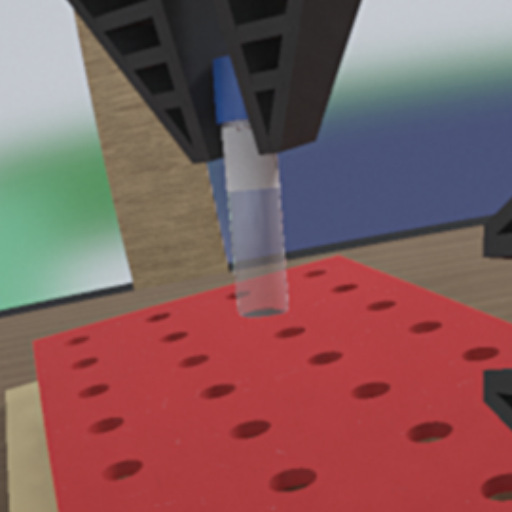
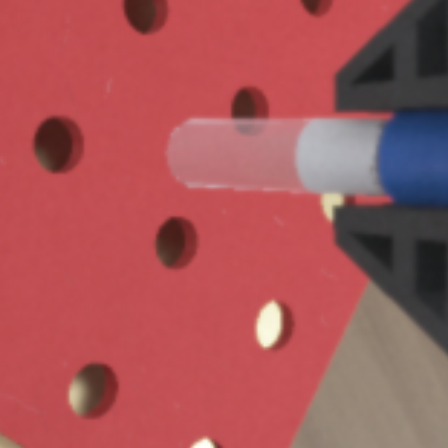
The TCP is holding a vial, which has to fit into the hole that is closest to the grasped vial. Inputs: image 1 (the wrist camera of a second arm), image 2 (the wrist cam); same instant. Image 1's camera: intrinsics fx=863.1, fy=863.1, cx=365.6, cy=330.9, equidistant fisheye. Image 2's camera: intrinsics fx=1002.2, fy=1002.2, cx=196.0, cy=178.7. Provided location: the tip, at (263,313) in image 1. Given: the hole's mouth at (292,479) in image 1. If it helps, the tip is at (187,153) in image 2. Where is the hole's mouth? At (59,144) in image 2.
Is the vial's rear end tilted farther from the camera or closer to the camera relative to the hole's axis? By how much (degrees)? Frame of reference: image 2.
farther, 9.6°

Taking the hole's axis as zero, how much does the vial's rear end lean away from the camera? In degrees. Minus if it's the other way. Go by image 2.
+9.6

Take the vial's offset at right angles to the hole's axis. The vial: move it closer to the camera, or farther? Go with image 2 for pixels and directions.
Closer

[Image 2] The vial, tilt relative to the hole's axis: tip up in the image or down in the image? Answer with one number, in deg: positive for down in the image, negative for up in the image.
-1.2
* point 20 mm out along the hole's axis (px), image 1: (268,377)
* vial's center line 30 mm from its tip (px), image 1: (249,132)
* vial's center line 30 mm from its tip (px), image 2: (388,157)
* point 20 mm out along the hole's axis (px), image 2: (132,143)
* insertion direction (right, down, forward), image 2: [-0.62, -0.02, 0.79]
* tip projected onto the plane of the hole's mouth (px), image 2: (63,153)
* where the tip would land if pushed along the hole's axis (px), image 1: (300,478)
